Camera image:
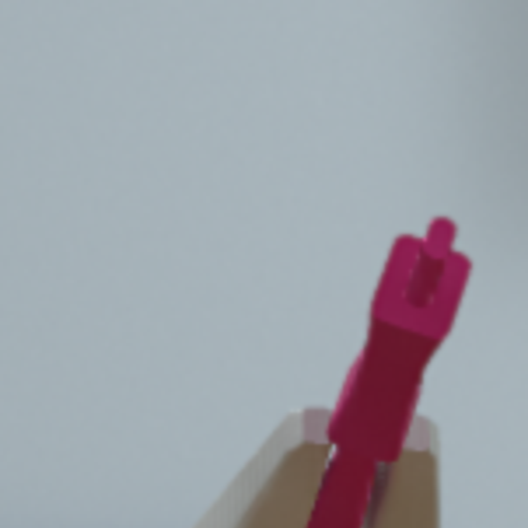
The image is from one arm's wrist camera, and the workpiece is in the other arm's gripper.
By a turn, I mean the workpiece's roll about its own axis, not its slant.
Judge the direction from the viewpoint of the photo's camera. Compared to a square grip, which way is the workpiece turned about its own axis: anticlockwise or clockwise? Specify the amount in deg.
clockwise, 17°
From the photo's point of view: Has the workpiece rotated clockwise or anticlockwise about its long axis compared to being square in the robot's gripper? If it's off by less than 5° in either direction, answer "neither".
clockwise
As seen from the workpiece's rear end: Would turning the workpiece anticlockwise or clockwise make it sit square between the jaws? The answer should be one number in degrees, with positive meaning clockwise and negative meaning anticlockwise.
17
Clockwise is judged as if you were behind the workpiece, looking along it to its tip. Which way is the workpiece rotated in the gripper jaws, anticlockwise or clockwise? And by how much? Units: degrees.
anticlockwise, 17°
